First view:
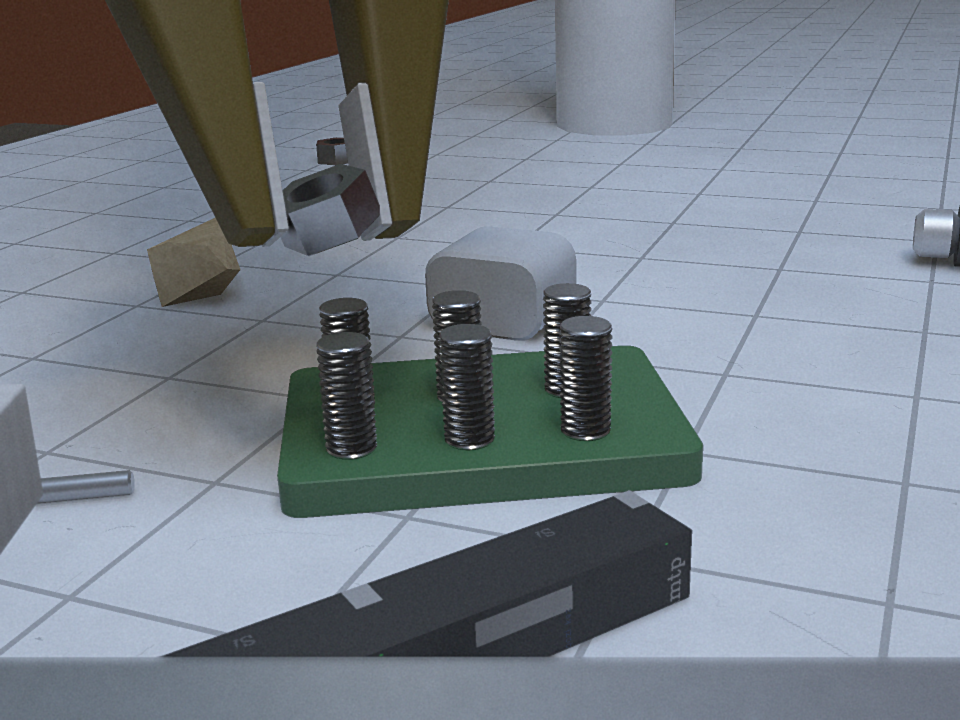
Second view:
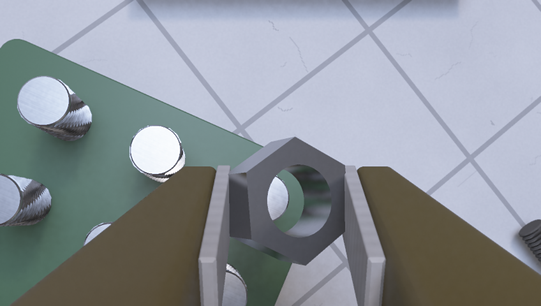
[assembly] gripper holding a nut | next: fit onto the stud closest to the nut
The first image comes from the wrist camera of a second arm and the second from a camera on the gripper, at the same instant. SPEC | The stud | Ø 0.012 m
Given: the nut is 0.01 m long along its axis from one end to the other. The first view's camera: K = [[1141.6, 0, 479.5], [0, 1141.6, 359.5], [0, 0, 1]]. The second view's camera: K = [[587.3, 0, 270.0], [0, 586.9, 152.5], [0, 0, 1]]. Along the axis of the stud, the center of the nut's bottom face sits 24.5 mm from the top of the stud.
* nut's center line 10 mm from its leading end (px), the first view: [315, 188]
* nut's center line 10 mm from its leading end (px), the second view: [299, 200]
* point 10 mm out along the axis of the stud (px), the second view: [269, 196]
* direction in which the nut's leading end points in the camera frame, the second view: [-0.42, 0.08, 0.90]
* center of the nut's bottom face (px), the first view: [333, 230]
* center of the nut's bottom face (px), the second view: [274, 200]
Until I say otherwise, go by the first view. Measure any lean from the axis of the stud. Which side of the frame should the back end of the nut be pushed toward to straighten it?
Right
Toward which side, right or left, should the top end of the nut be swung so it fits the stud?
right
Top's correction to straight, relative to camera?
6° away from the camera.
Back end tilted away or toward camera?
toward
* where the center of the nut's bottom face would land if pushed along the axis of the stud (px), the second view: [261, 203]
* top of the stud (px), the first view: [342, 340]
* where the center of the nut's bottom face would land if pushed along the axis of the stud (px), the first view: [343, 338]
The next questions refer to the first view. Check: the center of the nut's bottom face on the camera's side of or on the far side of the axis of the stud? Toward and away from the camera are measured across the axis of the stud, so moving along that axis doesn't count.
far side
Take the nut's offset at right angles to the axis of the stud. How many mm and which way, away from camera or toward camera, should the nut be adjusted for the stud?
1 mm toward the camera.
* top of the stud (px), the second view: [264, 197]
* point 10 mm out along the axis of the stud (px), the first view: [338, 297]
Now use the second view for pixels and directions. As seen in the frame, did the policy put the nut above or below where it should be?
Below
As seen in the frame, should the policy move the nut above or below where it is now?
Above
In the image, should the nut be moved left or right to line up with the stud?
Right
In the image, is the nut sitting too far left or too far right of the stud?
Left
